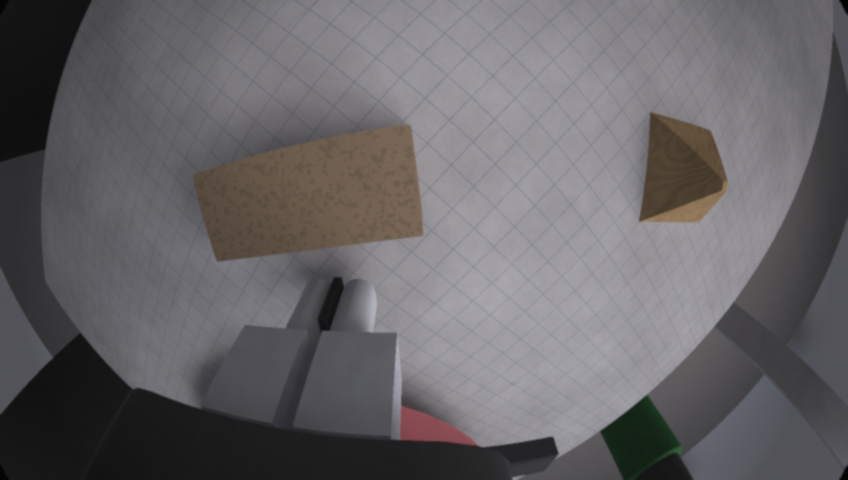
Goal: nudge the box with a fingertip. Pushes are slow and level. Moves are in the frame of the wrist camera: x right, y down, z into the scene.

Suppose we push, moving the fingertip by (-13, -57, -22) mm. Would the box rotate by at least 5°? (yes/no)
yes
